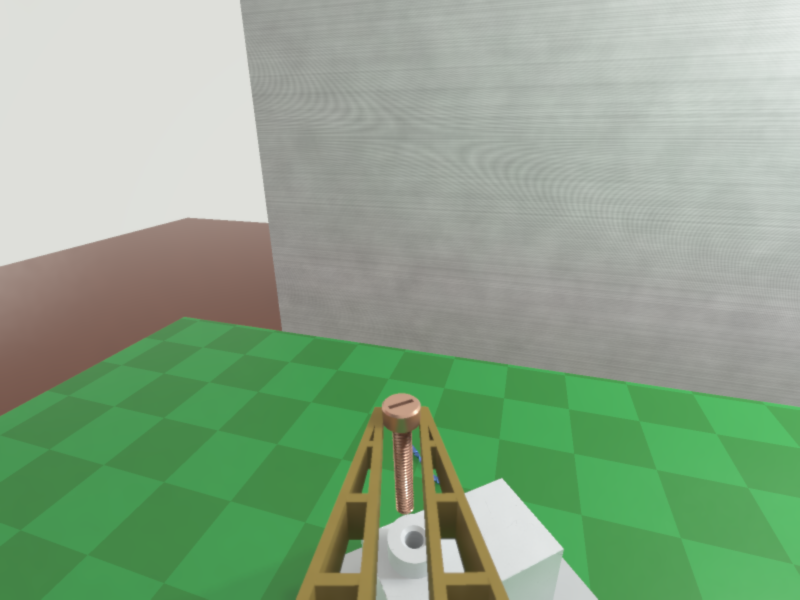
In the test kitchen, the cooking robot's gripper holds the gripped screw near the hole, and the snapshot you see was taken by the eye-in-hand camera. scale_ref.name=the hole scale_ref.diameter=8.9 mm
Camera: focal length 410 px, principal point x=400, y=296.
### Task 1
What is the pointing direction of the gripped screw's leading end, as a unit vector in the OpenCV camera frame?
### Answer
[0.03, 0.92, 0.38]
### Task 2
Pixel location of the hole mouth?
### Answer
x=414, y=537
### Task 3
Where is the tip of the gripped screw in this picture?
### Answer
x=404, y=507
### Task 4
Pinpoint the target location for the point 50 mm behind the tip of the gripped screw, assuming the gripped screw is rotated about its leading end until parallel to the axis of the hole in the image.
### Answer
x=404, y=415
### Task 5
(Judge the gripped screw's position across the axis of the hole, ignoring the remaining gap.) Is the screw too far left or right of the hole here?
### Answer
left
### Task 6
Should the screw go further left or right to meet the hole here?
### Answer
right
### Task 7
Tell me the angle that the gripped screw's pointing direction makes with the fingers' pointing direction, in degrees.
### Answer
90°
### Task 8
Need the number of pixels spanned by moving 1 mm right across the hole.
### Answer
2.2
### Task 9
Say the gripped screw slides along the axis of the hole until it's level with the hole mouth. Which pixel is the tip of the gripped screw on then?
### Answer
x=404, y=533
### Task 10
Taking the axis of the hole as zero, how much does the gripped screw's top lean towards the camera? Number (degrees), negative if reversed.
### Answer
0
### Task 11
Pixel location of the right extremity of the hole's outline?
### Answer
x=423, y=537
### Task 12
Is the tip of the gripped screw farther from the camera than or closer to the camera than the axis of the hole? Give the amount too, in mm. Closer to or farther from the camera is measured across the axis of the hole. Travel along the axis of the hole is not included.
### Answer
Farther, 2 mm
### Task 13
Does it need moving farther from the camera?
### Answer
No.
